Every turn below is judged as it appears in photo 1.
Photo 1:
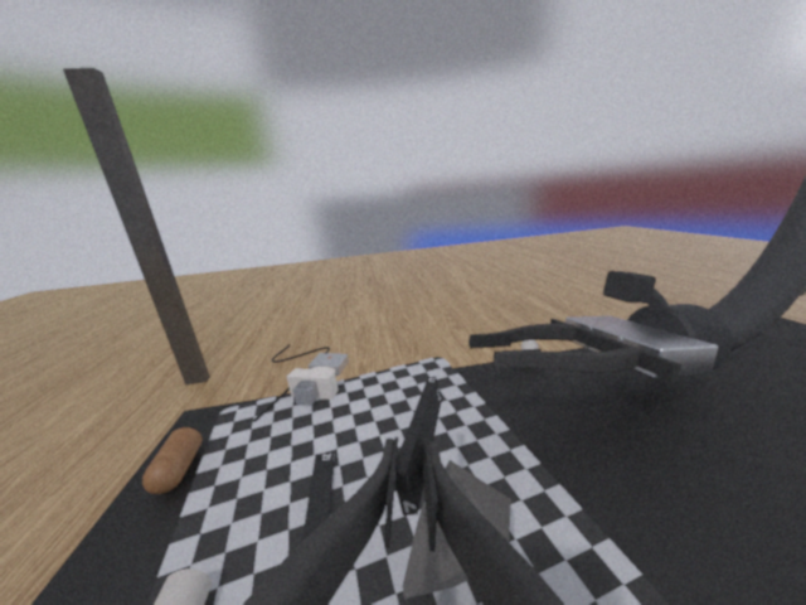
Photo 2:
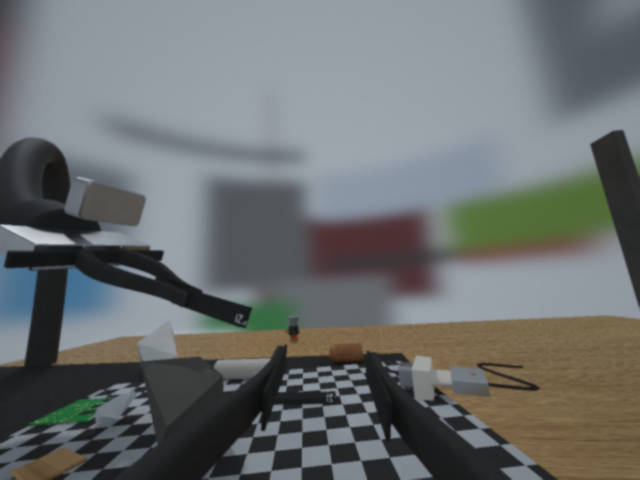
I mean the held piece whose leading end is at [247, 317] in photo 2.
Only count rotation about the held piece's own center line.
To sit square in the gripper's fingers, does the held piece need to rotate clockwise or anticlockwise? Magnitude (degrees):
Clockwise, 17°
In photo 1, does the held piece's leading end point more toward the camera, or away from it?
Away
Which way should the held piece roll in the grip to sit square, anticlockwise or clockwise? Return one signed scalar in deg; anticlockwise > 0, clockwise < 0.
-17
